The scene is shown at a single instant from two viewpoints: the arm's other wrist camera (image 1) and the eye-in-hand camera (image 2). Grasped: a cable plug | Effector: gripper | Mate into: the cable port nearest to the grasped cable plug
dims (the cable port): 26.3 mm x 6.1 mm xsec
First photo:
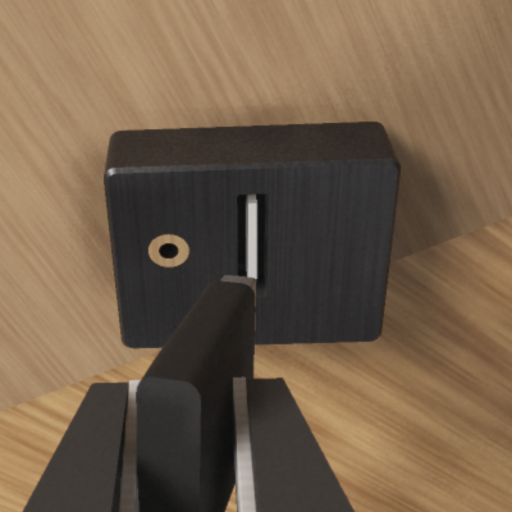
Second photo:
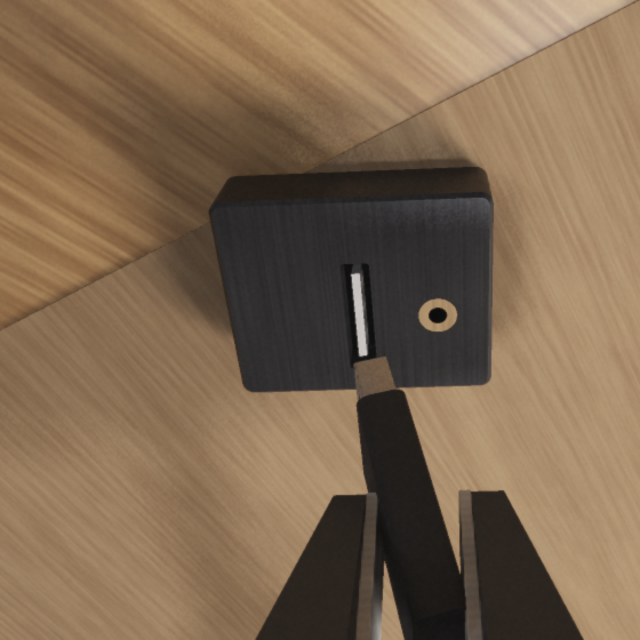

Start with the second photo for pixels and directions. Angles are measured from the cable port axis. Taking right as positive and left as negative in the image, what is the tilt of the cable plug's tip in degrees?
-18°

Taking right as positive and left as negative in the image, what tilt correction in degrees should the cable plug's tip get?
18°

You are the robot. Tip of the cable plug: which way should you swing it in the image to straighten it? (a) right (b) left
a

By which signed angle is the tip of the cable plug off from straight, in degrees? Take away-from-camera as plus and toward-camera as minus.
-18°

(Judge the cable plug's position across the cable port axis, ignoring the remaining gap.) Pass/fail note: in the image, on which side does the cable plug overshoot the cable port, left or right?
Right

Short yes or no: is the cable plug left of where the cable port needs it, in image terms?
No

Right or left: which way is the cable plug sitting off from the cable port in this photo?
right
